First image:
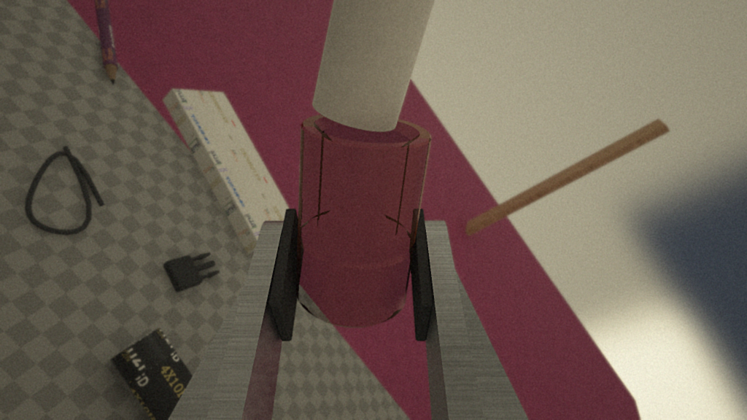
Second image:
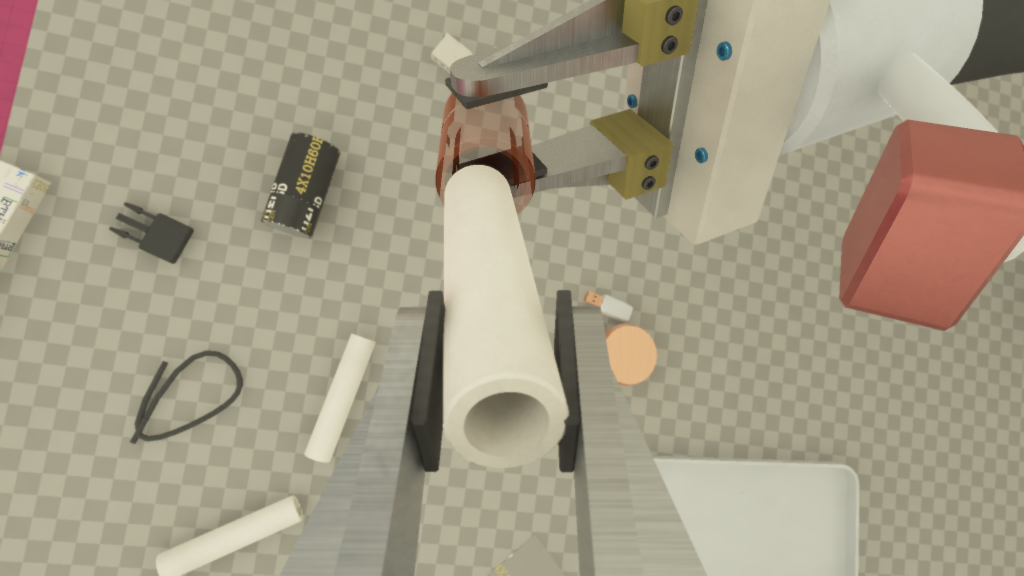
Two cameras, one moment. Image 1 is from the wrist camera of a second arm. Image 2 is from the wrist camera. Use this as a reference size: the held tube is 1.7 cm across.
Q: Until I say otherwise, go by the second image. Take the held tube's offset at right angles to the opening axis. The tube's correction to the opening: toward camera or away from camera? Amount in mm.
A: Toward camera, 3 mm.
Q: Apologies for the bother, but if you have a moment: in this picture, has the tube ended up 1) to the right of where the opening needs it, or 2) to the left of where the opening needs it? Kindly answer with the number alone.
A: 2
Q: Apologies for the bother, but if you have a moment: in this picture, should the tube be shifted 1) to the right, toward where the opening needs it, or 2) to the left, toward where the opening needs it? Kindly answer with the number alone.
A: 1
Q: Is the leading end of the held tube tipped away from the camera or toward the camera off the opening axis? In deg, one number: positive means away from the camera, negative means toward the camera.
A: 10.0
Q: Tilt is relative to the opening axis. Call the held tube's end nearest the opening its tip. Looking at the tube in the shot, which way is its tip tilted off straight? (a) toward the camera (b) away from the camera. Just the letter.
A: b
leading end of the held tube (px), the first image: (354, 113)
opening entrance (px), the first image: (367, 127)
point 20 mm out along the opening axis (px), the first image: (377, 15)
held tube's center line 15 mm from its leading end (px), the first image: (375, 35)
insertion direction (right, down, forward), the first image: [-0.10, 0.90, 0.42]
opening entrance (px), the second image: (485, 183)
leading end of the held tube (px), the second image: (477, 197)
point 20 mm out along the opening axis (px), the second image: (485, 228)
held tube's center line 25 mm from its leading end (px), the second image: (483, 239)
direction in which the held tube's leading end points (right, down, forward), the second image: [-0.10, -0.50, 0.86]
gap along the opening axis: 2 mm
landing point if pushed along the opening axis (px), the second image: (477, 193)
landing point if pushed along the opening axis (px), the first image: (354, 123)
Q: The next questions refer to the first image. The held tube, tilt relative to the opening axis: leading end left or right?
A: left
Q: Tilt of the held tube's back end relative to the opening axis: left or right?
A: right
